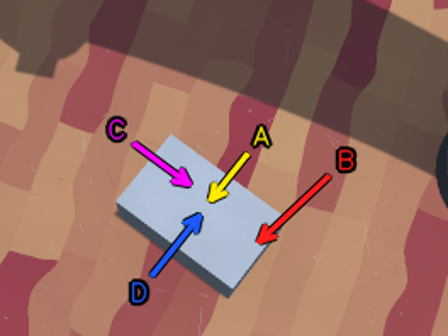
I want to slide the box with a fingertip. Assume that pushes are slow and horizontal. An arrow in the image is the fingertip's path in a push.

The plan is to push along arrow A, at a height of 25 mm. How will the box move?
It slides along with almost no turn.
